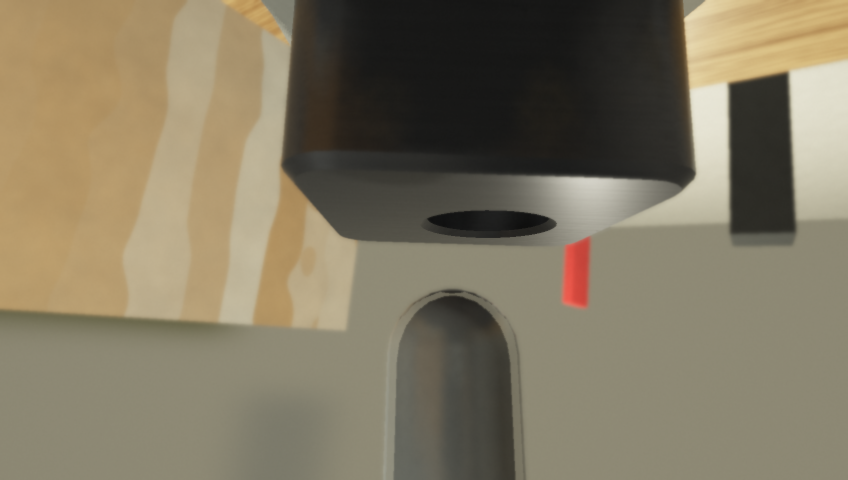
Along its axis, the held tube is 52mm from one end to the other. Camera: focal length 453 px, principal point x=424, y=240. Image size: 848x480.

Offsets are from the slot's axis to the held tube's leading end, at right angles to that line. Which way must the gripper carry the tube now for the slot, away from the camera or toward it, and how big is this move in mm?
Away from the camera, 5.8 mm.

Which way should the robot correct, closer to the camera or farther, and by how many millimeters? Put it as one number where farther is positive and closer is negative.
+5.8 mm

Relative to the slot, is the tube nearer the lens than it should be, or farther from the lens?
Nearer

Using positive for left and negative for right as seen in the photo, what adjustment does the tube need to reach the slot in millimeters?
-4.3 mm

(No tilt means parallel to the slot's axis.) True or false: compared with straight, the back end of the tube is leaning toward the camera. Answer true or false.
true

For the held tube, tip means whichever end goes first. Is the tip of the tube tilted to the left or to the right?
The tip is tilted to the left.

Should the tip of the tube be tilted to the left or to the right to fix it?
The tip should be tilted to the right.
